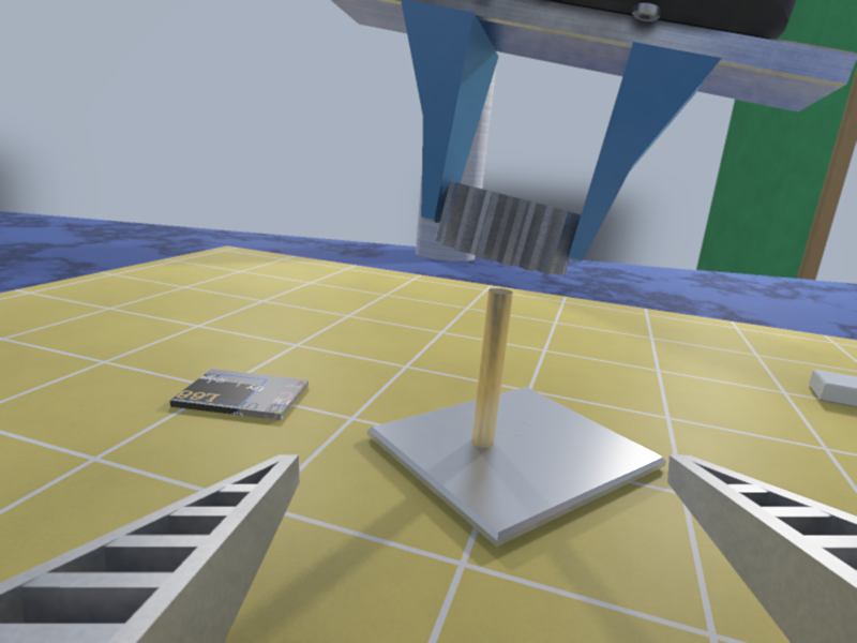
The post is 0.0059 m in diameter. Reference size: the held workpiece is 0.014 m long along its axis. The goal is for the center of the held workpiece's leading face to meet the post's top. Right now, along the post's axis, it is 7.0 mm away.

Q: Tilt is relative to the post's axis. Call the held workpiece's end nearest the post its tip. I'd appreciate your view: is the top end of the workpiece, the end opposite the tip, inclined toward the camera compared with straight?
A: No
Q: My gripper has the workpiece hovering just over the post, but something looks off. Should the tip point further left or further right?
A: Further right.
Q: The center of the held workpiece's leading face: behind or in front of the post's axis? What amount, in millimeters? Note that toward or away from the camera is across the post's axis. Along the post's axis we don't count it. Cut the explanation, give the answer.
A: 6.6 mm behind
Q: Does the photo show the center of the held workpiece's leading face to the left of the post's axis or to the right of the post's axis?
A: Left
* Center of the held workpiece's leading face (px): (499, 256)
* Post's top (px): (500, 291)
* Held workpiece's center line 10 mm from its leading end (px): (510, 216)
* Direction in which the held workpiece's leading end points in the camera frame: [-0.24, 0.94, 0.24]
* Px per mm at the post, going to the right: 4.2
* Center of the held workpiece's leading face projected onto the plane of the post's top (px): (496, 284)
